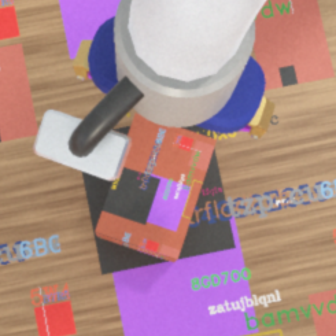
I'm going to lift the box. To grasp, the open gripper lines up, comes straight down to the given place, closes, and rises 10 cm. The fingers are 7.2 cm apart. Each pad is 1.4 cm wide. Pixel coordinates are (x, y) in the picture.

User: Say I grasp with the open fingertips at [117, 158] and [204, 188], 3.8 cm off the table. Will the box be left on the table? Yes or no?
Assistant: No
